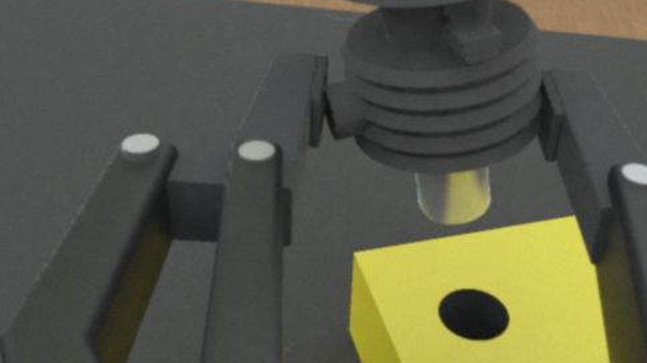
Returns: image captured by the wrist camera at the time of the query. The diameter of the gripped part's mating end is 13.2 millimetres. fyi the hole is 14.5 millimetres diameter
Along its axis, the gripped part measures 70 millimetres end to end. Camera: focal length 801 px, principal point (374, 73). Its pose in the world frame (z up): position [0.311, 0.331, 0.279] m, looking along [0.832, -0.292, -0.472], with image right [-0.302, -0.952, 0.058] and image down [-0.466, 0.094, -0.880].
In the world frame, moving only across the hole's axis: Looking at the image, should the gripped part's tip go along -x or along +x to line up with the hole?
-x

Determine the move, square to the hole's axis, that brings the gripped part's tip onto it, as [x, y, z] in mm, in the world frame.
[-2.1, -6.4, 0.0]

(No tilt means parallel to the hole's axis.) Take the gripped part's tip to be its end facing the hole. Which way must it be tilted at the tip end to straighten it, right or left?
left

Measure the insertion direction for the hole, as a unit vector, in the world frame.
[0.00, 0.00, -1.00]

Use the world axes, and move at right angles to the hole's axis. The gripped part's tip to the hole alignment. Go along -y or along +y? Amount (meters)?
0.0064 m -y
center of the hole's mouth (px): (473, 313)
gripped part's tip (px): (454, 202)
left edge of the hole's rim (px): (438, 307)
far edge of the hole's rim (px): (476, 289)
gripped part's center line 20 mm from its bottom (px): (445, 110)
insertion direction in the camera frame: [-0.06, 0.88, 0.47]
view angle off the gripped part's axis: 53 degrees
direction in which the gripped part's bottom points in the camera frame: [0.13, 0.88, 0.46]
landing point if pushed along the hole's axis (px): (440, 312)
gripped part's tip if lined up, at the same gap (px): (490, 204)
